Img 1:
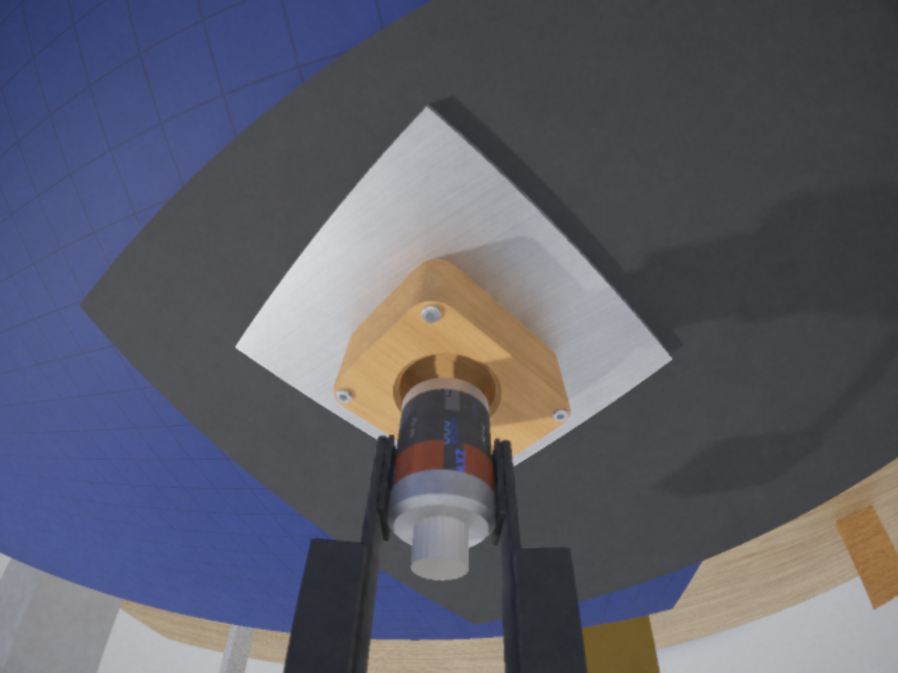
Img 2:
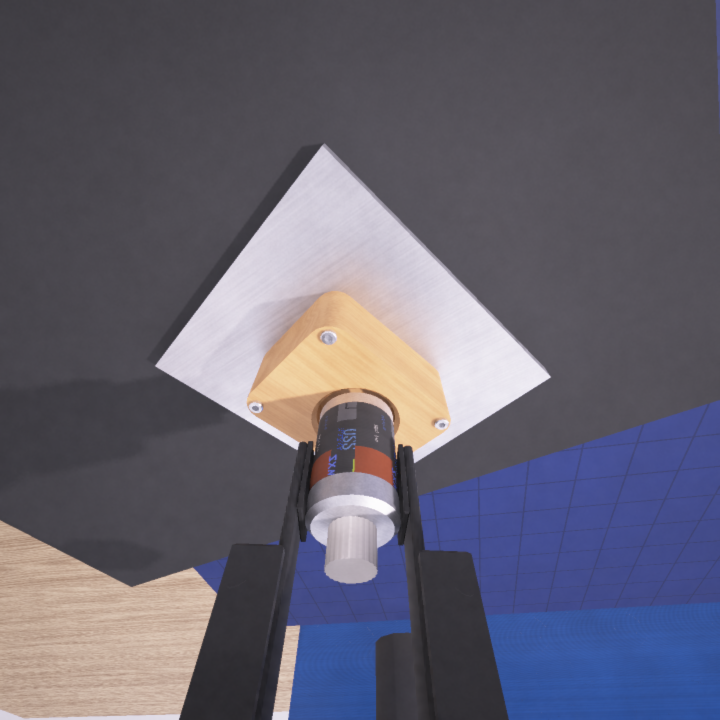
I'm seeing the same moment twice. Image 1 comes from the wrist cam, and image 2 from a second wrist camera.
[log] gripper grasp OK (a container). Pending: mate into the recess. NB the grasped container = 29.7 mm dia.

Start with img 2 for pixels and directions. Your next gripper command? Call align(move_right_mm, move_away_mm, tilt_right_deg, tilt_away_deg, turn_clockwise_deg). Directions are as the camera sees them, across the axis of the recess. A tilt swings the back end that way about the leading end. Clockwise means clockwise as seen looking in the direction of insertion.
align(-0.4, 4.1, 0, 0, 0)
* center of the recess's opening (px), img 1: [447, 395]
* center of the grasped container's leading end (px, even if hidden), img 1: [445, 406]
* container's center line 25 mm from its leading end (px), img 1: [443, 462]
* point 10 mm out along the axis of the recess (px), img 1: [446, 416]
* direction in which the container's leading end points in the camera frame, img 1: [0.02, -0.57, 0.82]
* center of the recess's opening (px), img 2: [355, 421]
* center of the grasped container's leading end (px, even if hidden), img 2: [356, 416]
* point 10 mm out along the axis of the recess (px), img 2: [354, 439]
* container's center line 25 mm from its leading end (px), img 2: [354, 466]
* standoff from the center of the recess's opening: 1.1 mm
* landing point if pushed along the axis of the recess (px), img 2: [356, 414]
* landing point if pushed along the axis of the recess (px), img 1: [445, 404]
